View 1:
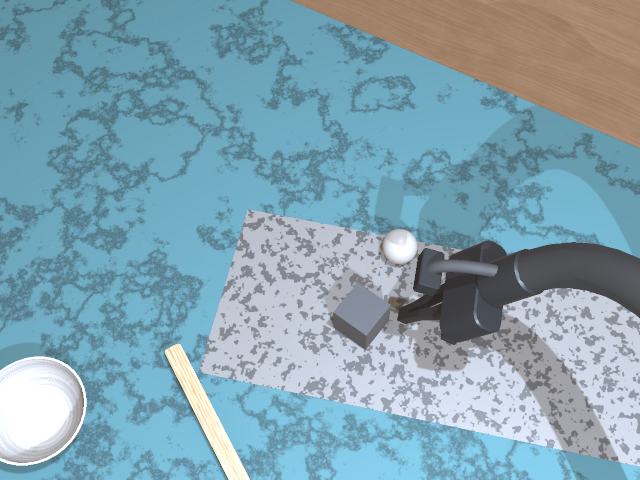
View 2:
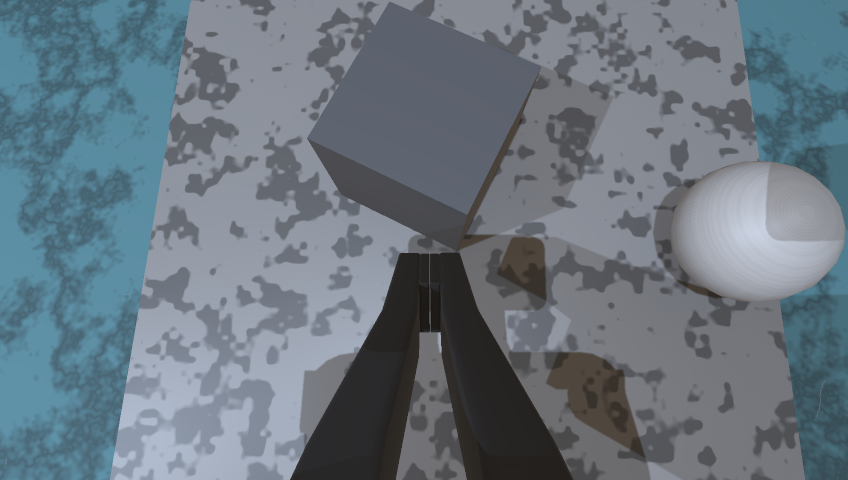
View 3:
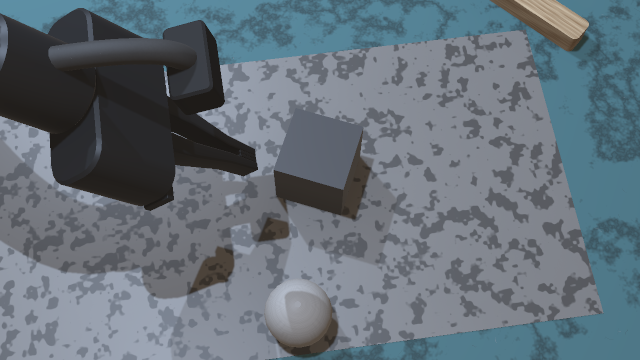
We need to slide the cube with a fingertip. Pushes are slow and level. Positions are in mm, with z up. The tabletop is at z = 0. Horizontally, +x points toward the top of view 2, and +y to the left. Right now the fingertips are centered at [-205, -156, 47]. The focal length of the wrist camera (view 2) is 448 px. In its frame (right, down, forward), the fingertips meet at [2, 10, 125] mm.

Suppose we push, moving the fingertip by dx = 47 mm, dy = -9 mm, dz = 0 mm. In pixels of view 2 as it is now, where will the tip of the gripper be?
[460, 120]

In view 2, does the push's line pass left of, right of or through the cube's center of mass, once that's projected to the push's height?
Right of it

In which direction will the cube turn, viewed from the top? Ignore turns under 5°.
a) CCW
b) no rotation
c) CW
a

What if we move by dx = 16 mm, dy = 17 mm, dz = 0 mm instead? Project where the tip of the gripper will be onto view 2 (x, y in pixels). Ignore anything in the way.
[370, 221]
